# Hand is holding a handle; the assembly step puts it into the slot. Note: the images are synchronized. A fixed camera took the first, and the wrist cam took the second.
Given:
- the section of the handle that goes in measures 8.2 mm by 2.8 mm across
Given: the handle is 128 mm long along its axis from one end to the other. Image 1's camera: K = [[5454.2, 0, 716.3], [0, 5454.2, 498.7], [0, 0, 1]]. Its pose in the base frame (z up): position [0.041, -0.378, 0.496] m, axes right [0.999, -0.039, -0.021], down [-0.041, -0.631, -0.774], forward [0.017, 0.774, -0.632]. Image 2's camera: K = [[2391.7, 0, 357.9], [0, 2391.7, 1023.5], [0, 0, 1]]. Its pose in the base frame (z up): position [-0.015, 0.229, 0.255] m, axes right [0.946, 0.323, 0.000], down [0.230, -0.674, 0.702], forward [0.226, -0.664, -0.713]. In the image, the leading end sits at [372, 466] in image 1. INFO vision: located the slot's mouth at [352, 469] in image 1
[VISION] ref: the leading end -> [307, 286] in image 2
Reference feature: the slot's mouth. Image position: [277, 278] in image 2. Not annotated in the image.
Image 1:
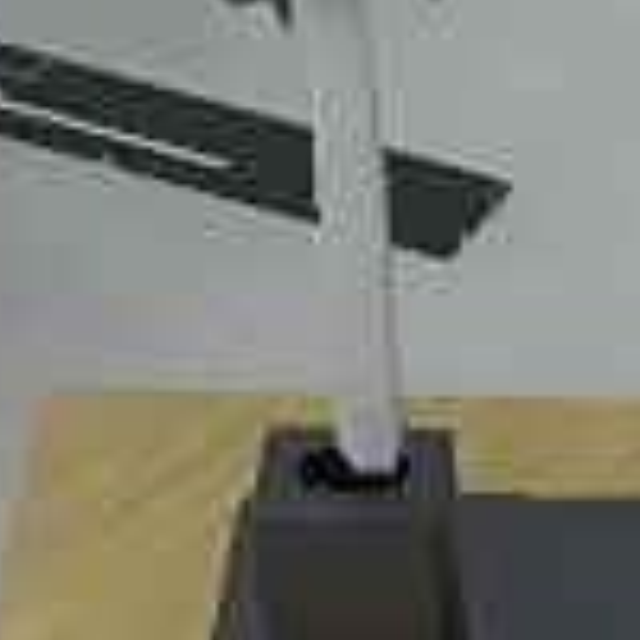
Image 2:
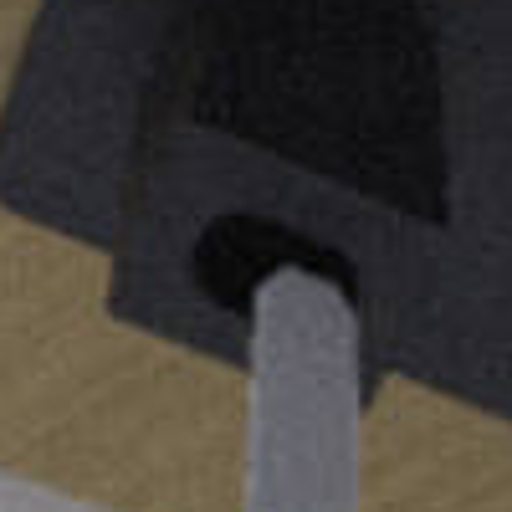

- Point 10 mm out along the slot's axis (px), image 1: [347, 404]
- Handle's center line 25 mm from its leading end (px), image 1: [360, 302]
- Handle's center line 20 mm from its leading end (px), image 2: [304, 416]
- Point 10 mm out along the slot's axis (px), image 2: [273, 341]
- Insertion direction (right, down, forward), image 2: [0.00, -0.70, 0.71]
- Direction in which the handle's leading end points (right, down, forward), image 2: [0.00, -0.70, 0.72]
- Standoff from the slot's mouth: 0 mm
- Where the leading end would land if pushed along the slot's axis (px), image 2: [307, 285]
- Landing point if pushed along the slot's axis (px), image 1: [373, 467]

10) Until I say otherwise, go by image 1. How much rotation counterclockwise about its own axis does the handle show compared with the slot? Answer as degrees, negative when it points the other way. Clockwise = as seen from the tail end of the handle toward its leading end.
0

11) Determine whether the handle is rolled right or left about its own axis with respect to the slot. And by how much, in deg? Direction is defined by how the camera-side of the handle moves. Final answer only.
0 degrees

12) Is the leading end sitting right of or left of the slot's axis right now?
Right

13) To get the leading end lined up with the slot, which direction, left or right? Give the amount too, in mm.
2 mm left
